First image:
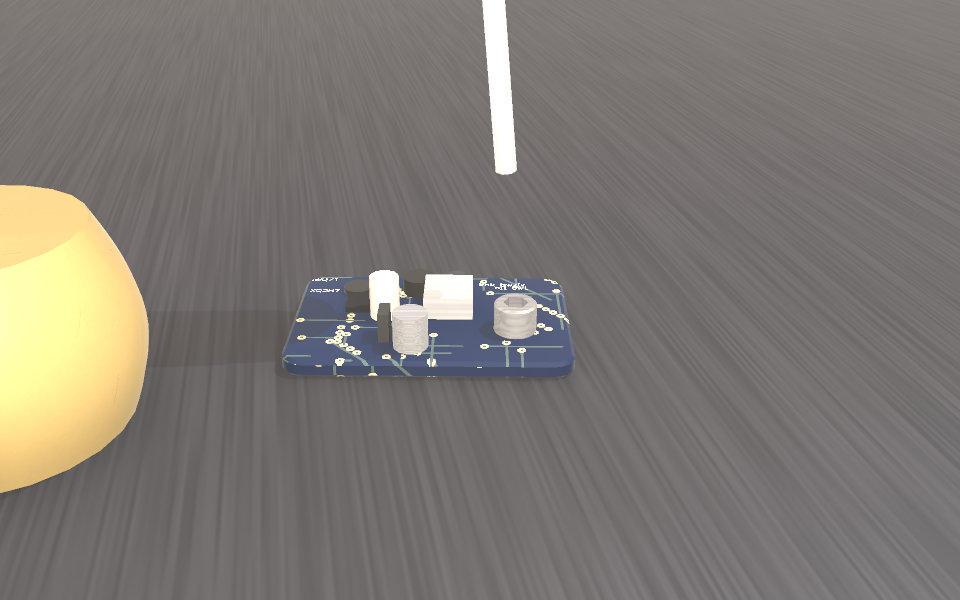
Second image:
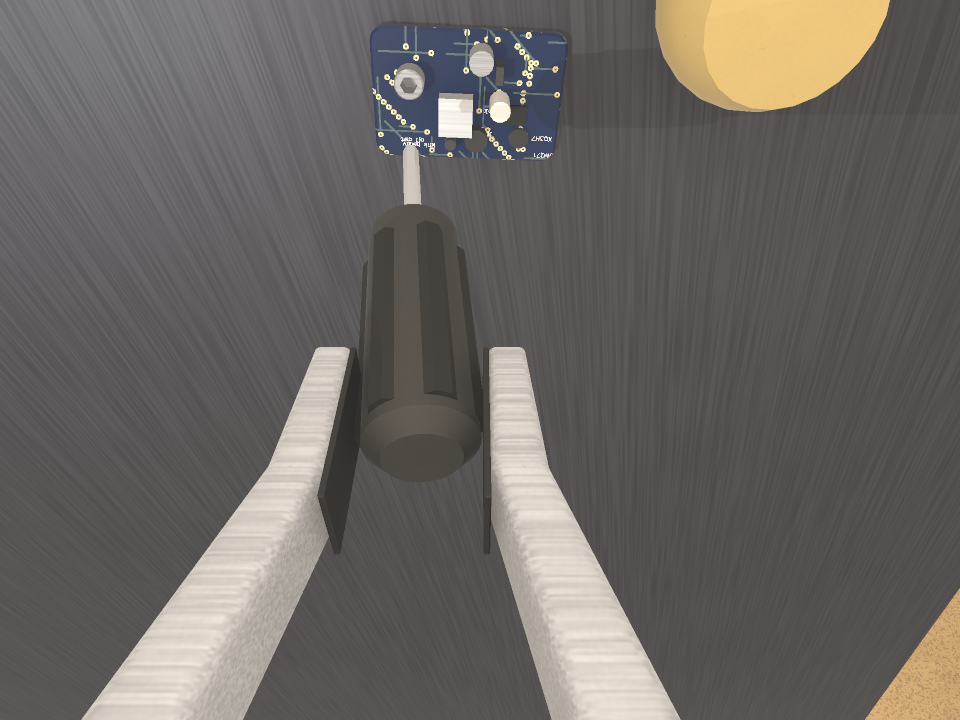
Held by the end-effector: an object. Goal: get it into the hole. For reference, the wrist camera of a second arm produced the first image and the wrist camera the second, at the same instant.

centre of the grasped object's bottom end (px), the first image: x=506, y=172
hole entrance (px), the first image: x=515, y=302
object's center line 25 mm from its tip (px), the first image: x=496, y=33
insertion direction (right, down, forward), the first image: [-0.01, 0.89, 0.45]
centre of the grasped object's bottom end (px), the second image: x=410, y=150
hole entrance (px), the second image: x=408, y=85
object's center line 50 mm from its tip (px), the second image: x=415, y=277
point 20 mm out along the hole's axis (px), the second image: x=402, y=114
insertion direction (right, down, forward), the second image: [0.00, -0.67, 0.74]
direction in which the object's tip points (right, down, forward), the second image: [-0.09, -0.73, 0.68]
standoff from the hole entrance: 22.7 mm
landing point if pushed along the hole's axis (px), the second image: x=417, y=115
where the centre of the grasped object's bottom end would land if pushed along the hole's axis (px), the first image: x=503, y=283

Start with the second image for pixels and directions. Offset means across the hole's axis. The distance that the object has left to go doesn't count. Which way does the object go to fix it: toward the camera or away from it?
Toward the camera, 7.5 mm.

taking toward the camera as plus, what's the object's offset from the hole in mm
-7.5 mm

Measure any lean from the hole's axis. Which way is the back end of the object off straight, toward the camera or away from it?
Away from the camera, by 3°.

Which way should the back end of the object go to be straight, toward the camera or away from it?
Toward the camera, by 3°.

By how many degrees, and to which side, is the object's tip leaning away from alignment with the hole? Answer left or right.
6 degrees, left

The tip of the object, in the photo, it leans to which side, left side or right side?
left

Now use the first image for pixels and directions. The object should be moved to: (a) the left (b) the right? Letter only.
b

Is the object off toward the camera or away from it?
away

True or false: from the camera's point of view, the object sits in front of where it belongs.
False
